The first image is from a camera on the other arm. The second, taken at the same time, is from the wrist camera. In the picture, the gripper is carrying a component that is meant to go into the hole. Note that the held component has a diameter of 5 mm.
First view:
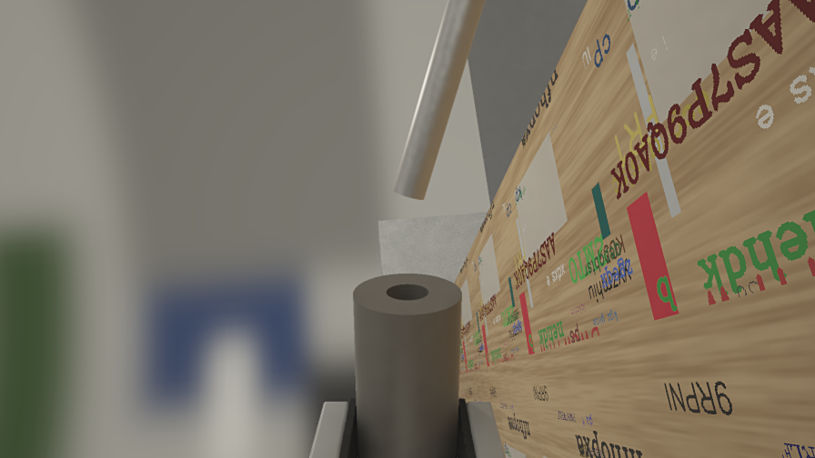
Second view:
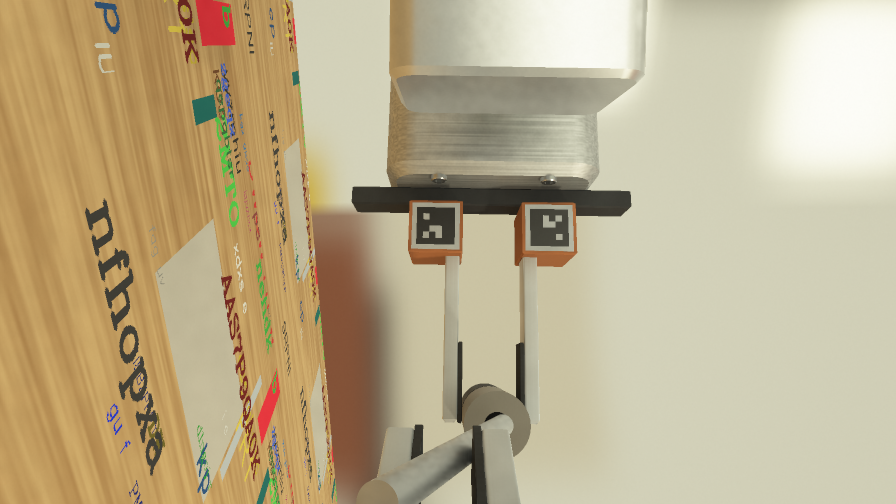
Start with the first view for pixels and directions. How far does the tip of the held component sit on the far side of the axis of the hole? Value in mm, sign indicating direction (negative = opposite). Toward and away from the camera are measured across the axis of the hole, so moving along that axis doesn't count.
-1.9
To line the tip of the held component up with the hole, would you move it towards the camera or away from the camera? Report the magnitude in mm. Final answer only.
away, 1.9 mm
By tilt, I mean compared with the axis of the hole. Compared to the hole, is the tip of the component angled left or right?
Left.
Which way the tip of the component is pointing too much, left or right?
It points too much to the left.
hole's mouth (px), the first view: (407, 291)
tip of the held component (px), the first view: (408, 194)
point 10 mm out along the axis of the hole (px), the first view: (407, 232)
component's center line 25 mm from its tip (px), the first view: (459, 23)
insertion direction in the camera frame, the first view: [0.00, 0.97, 0.25]
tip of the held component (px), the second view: (502, 425)
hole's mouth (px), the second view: (497, 425)
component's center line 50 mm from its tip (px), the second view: (437, 466)
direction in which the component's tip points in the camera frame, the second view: [0.28, 0.19, 0.94]
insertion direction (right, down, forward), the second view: [0.00, 0.20, 0.98]
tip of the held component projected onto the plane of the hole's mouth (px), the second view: (496, 418)
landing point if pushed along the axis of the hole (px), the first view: (408, 296)
